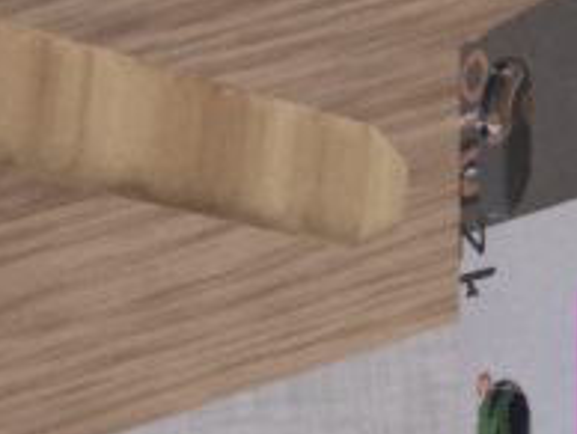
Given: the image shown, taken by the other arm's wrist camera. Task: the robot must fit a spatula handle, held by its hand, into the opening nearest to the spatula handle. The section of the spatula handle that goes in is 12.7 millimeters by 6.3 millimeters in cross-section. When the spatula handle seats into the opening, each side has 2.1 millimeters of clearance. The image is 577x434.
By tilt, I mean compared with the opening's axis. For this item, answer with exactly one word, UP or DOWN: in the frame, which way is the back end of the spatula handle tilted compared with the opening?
UP
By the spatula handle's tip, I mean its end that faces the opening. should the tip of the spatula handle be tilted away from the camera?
yes
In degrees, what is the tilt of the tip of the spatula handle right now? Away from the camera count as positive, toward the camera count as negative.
-2°
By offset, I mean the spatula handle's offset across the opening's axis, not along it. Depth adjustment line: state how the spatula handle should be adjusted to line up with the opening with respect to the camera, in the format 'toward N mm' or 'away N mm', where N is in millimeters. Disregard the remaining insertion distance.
toward 2 mm
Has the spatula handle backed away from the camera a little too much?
Yes
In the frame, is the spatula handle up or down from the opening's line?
It's down from the line in the frame.
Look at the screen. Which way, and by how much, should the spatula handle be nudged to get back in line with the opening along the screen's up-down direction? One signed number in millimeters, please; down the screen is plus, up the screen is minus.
-7 mm
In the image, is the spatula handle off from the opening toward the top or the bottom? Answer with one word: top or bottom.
bottom
